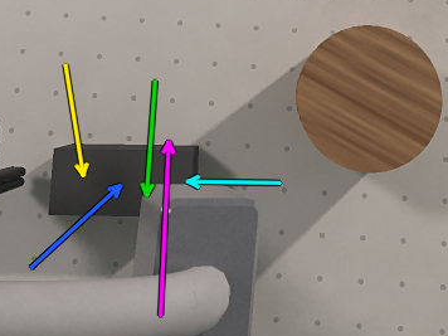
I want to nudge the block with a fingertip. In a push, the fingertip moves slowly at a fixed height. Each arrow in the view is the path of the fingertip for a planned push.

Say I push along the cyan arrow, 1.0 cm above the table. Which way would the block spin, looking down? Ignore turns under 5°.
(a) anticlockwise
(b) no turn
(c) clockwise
b
